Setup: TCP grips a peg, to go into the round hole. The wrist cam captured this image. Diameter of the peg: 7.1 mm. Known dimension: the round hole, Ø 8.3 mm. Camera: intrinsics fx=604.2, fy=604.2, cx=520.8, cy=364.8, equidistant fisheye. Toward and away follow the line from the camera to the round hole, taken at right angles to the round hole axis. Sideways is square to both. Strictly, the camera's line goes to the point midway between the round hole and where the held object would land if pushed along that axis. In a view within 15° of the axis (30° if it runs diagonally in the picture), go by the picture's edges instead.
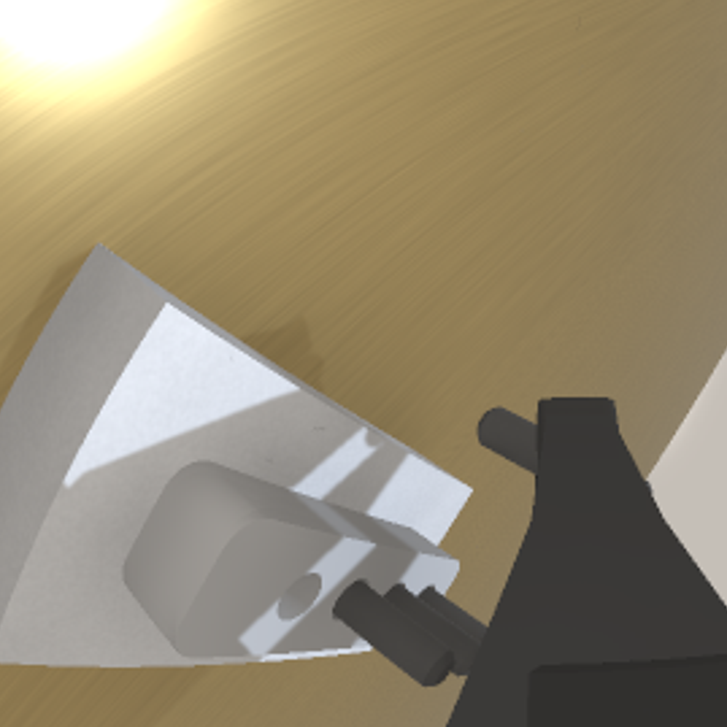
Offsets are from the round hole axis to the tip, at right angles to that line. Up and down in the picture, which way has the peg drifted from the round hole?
Up
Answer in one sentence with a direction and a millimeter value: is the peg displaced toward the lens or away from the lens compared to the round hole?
It is displaced 16 mm away from the lens.
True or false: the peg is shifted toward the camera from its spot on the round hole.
False
